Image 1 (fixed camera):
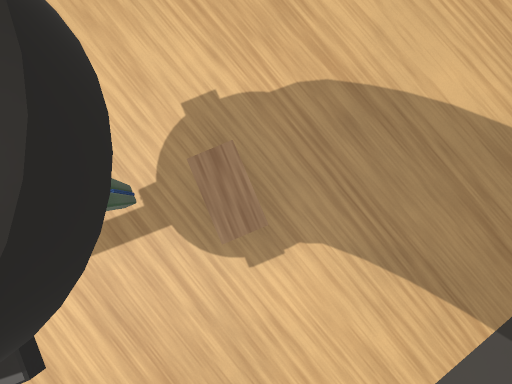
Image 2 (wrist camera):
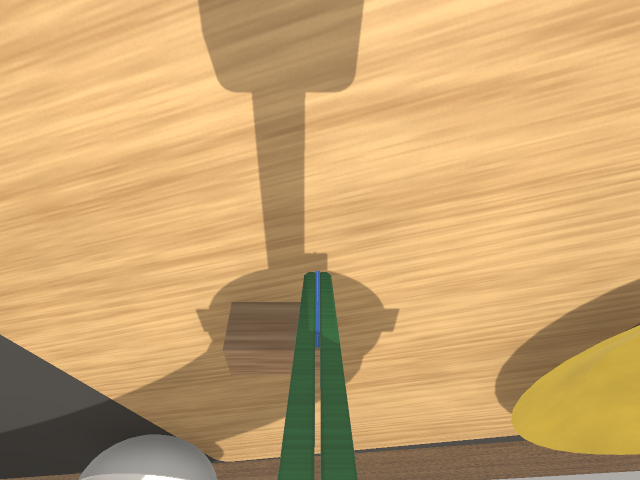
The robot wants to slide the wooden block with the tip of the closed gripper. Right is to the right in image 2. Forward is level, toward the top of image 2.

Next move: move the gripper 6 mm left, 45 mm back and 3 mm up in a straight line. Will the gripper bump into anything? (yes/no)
yes
